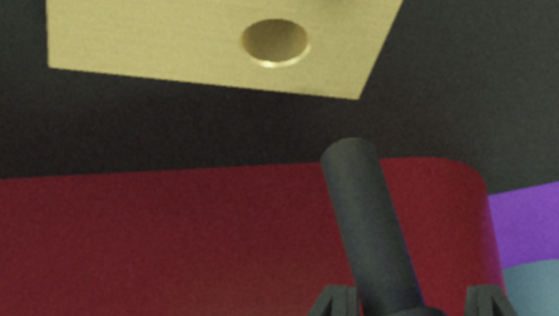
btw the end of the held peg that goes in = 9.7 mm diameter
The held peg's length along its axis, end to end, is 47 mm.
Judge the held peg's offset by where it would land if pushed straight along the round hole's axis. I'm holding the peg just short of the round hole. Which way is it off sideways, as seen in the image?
Right.
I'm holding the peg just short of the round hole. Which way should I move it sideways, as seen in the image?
Left.
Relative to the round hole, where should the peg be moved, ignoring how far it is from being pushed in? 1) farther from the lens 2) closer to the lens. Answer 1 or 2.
2
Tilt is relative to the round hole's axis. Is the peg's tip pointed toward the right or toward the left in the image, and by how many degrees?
Toward the left, 9°
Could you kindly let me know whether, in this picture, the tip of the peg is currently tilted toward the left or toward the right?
The tip is tilted toward the left.
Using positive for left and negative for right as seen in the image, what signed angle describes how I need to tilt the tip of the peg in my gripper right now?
-9°
